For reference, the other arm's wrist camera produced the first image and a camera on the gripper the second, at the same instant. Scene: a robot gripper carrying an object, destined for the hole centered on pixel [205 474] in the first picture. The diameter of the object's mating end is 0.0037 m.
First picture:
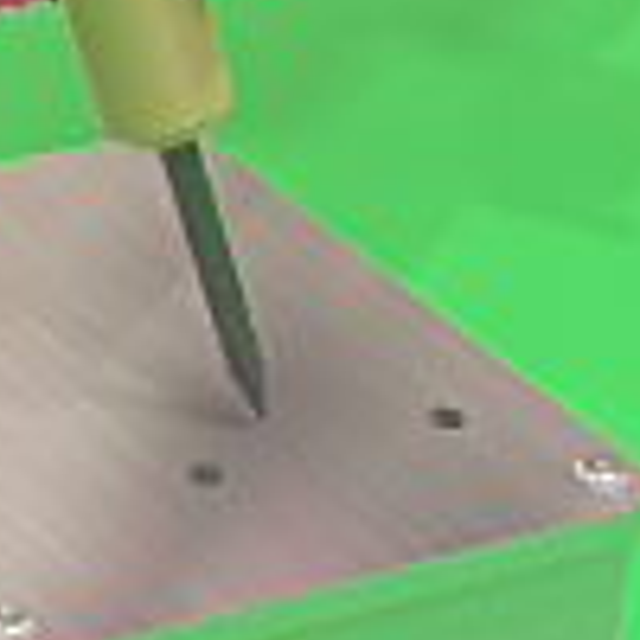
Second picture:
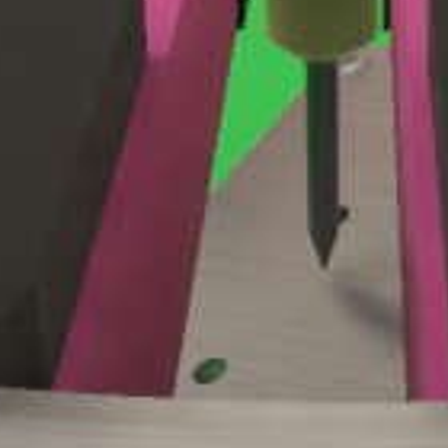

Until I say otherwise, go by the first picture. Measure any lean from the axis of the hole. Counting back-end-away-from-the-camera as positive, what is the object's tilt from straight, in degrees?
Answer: 3 degrees
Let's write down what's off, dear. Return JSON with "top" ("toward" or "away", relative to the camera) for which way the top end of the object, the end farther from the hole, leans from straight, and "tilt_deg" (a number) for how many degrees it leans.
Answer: {"top": "away", "tilt_deg": 3}
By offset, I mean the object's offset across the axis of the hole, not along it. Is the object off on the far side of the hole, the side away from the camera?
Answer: Yes
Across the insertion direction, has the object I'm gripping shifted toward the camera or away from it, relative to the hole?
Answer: It has shifted away from the camera.
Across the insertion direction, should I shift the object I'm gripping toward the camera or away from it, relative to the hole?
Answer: I should shift it toward the camera.
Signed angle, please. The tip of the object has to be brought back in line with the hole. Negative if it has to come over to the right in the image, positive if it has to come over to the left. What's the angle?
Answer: 21°
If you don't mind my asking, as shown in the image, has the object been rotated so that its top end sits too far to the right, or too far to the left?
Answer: Its top end sits 21° too far to the left.
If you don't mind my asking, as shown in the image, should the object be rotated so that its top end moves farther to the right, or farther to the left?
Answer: Its top end should move 21° farther to the right.
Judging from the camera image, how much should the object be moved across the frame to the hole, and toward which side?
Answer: 5 mm toward the left
